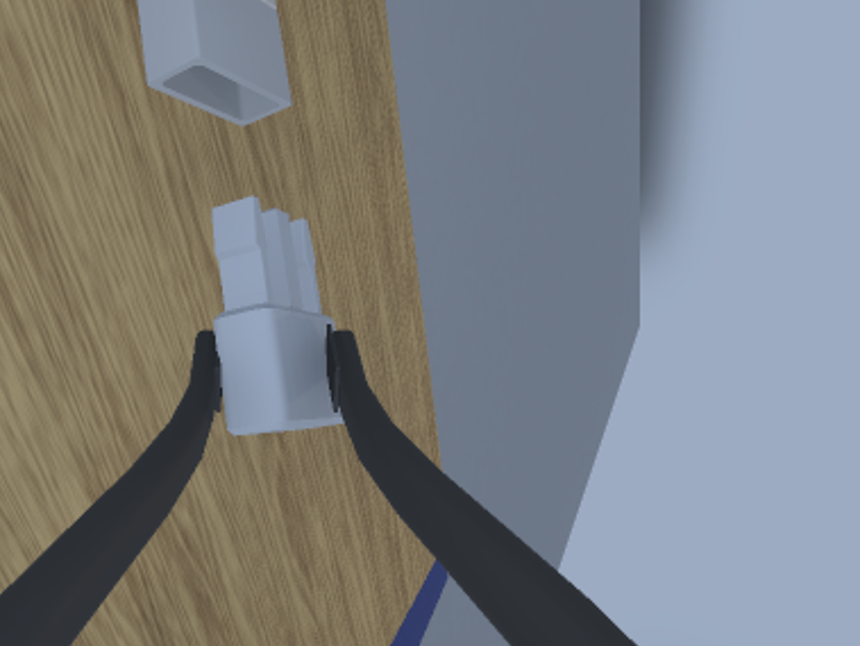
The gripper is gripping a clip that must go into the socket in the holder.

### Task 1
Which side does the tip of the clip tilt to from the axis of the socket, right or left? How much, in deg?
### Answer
0 degrees
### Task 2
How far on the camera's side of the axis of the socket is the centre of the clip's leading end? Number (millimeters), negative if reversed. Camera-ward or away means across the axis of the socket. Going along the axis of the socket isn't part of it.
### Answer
-4.2
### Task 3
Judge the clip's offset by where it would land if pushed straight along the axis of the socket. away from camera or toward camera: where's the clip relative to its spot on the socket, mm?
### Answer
away from camera, 4.2 mm
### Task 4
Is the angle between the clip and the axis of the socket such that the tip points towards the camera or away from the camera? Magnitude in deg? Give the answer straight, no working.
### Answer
0 degrees
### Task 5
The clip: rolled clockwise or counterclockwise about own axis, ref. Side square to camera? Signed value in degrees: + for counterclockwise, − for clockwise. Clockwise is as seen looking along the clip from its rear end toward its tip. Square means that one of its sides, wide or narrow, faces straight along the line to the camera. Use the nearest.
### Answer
26
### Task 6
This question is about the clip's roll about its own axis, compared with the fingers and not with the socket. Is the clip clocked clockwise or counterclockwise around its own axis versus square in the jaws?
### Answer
Counterclockwise
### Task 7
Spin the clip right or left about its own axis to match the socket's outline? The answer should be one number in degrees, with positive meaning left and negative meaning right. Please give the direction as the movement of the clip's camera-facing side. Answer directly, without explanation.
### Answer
7
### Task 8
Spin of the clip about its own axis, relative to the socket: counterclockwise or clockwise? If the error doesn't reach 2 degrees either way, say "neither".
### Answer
Clockwise
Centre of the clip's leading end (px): [261, 215]
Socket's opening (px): [223, 95]
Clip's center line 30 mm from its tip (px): [287, 388]
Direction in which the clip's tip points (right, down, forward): [-0.13, -0.97, 0.20]
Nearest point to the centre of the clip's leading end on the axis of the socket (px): [239, 210]
